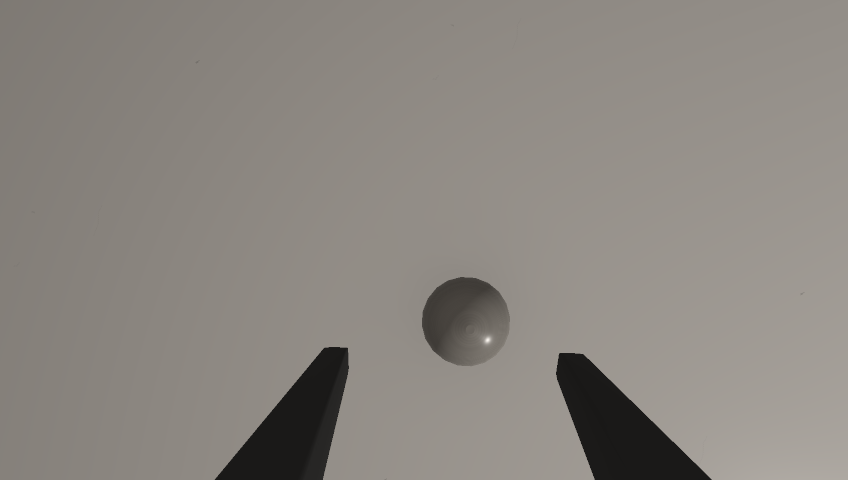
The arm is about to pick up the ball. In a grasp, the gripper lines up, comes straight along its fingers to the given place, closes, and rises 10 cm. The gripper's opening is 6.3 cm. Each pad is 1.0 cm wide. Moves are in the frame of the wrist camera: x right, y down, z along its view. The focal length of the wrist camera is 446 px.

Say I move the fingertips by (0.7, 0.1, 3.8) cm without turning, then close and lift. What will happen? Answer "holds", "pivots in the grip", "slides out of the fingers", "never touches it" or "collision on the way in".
holds

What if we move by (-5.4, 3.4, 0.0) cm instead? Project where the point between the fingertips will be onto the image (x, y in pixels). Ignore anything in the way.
(274, 473)

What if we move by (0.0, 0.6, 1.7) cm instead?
(449, 365)

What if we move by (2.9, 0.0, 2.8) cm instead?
(527, 340)

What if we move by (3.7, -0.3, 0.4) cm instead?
(572, 348)

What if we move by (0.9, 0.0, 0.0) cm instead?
(482, 361)
